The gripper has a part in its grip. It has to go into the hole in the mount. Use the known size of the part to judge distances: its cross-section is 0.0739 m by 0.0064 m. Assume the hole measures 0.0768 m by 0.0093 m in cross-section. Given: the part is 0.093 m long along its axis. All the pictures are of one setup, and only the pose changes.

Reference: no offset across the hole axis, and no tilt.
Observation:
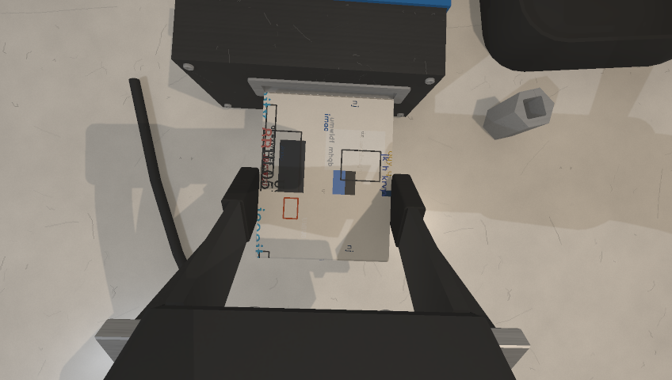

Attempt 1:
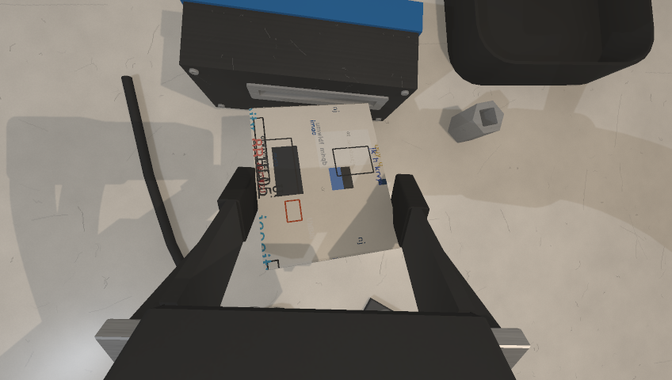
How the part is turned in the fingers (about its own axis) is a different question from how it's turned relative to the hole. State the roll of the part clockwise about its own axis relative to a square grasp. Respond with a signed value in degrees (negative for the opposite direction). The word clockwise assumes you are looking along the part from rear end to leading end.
7

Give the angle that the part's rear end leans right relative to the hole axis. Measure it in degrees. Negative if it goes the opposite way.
11

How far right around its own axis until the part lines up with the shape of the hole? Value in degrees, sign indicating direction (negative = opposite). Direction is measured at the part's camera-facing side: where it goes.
-3

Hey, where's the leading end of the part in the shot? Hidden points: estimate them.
[310, 107]

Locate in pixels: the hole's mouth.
[318, 98]

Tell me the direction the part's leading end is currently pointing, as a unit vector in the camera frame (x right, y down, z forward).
[-0.17, -0.95, 0.28]

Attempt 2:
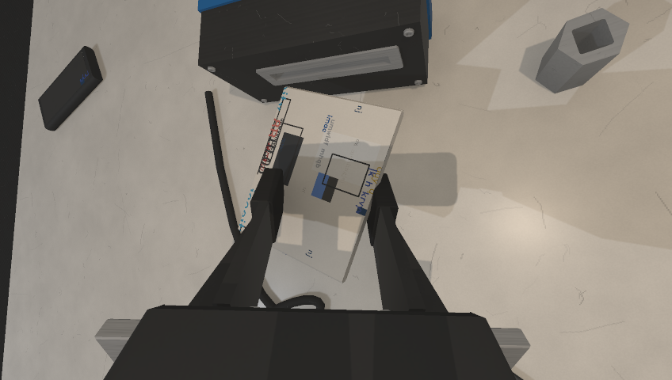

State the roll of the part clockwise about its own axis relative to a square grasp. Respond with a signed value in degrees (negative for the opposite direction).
-26

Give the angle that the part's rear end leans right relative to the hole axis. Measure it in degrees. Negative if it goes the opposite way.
-16

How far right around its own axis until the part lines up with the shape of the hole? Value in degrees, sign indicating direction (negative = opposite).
2

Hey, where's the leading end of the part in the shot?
[340, 98]

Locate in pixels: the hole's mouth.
[326, 69]

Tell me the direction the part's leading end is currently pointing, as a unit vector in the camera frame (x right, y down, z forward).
[0.32, -0.95, -0.04]

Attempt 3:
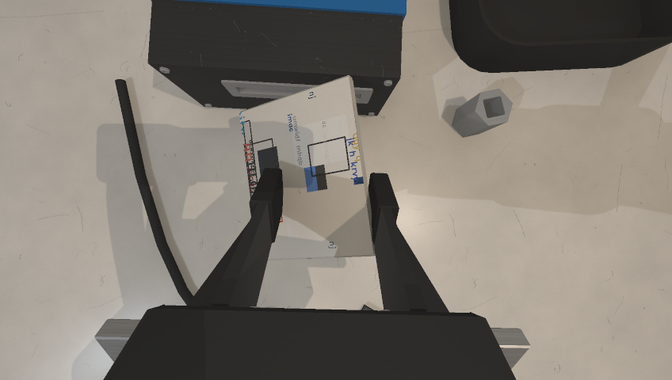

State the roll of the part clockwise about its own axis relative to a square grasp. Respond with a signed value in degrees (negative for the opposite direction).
-27

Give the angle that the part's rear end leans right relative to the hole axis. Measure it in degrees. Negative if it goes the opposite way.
10

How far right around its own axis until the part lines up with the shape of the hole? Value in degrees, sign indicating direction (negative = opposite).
27

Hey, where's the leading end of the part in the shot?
[291, 96]

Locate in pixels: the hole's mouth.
[299, 93]

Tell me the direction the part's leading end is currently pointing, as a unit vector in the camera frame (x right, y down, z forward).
[-0.13, -0.99, 0.04]
